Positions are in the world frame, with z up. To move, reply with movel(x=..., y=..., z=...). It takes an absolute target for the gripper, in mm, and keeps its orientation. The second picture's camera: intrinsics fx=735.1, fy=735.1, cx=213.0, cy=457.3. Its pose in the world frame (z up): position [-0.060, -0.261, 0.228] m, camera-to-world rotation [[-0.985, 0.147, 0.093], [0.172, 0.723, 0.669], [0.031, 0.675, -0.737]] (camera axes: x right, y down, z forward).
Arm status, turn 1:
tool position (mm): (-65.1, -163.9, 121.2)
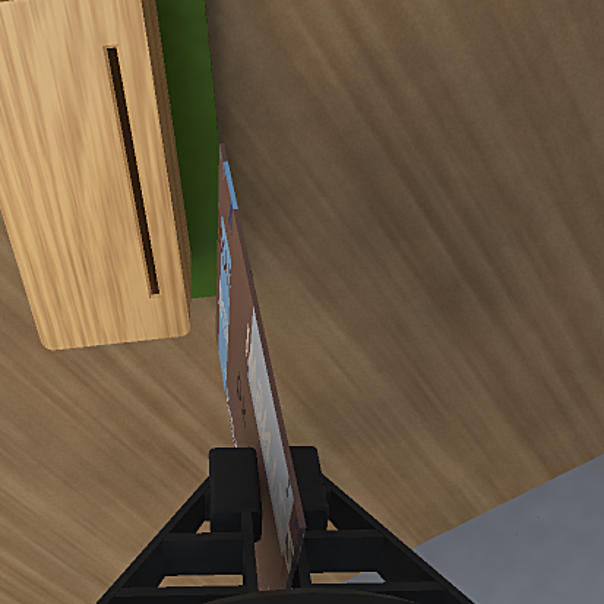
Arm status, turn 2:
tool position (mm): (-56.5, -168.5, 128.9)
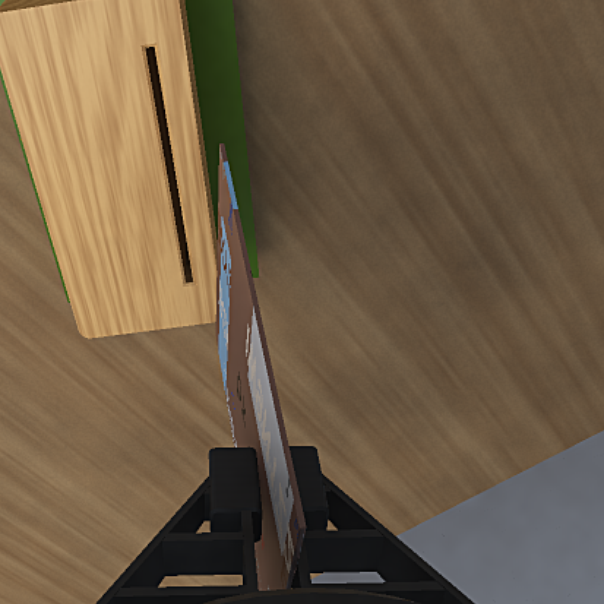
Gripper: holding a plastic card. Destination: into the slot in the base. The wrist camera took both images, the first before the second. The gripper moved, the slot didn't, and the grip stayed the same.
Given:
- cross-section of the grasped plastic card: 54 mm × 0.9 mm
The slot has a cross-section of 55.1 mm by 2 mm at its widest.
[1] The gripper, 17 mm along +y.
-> movel(x=-56.5, y=-151.5, z=128.9)
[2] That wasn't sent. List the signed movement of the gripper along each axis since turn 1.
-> (8.6, -4.6, 7.7)
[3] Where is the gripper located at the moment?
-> (-56.5, -168.5, 128.9)
